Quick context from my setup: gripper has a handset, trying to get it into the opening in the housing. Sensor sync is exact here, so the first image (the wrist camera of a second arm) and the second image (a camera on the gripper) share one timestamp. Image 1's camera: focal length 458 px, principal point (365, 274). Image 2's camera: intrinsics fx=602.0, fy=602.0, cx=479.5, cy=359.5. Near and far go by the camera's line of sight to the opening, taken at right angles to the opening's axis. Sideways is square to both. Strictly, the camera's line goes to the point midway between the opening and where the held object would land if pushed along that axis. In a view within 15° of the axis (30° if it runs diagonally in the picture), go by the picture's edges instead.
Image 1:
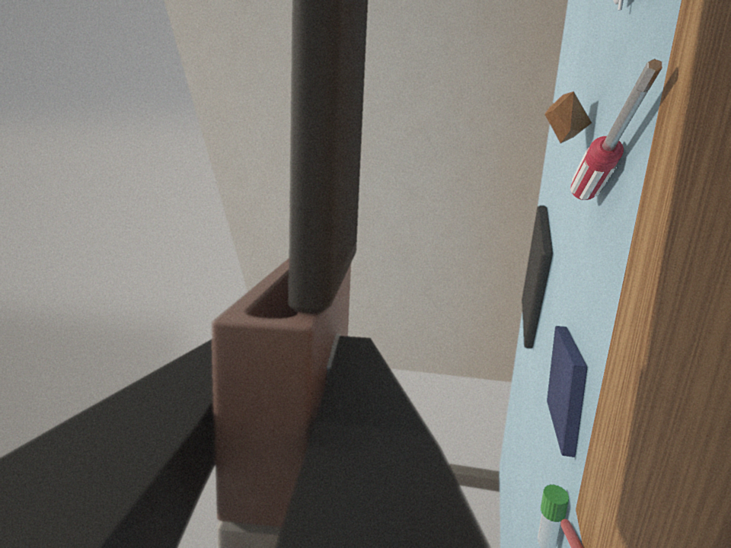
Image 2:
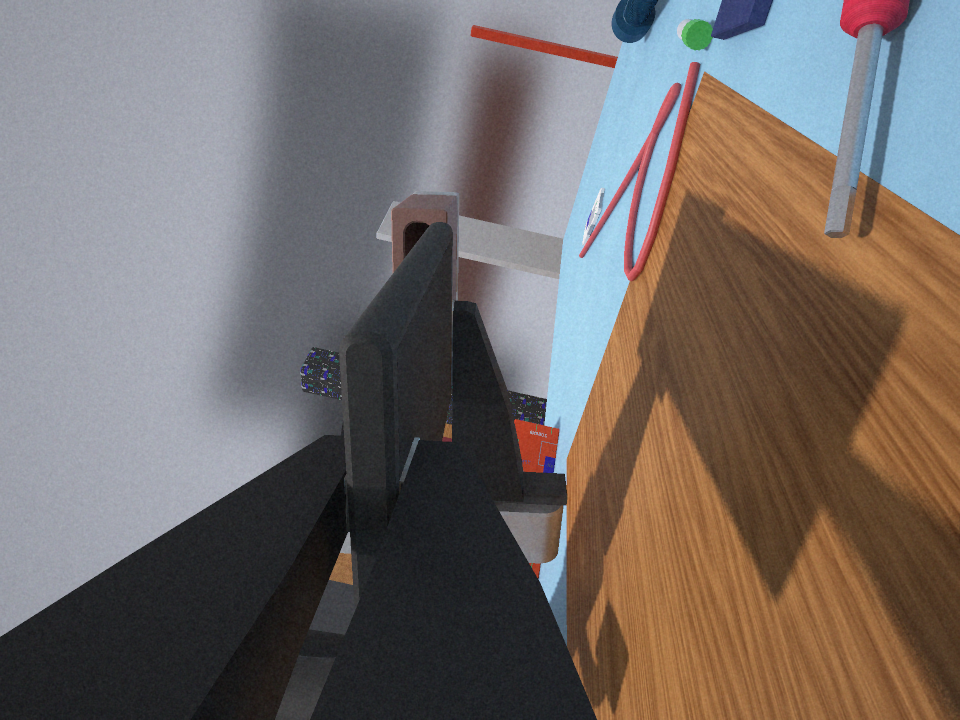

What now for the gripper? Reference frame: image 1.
Shift the handset 7.0 mm to the left. Then slide it straight in.
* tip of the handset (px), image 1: (330, 276)
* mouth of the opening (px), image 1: (302, 276)
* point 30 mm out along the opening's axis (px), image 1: (305, 153)
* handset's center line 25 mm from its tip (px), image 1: (334, 175)
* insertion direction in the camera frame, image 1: [-0.05, 0.97, 0.23]
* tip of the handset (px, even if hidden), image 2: (440, 318)
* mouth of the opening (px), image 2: (419, 320)
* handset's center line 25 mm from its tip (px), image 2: (431, 343)
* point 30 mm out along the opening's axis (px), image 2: (405, 352)
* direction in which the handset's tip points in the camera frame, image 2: [0.04, -0.36, 0.93]
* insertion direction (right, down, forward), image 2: [0.04, -0.36, 0.93]
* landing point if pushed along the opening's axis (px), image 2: (440, 318)
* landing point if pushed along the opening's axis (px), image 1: (330, 277)
